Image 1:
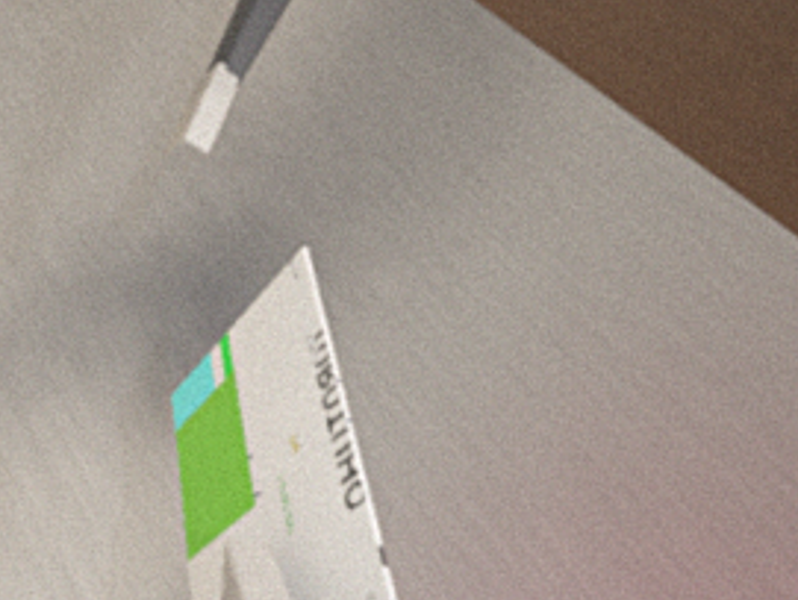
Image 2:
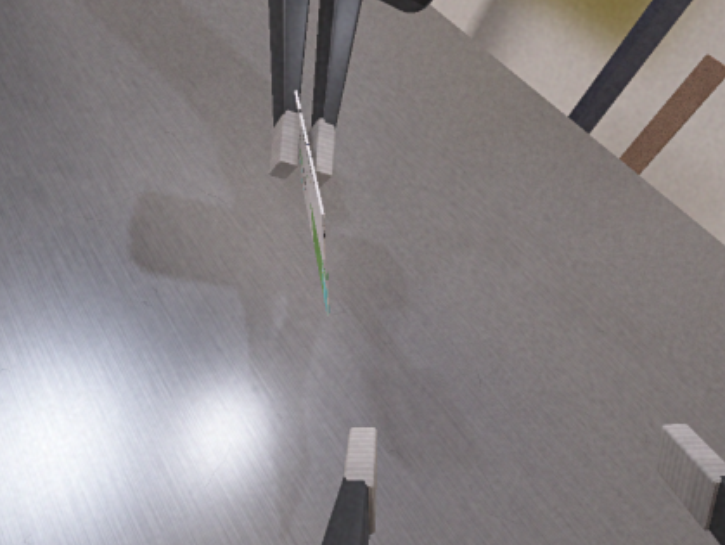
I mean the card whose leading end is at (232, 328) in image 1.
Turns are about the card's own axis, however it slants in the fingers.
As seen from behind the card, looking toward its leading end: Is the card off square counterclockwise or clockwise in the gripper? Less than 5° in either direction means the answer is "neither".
Clockwise

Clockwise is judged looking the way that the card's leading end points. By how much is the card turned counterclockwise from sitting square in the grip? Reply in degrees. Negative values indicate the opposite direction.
-24

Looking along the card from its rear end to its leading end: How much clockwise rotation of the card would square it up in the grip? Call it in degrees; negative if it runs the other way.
-24
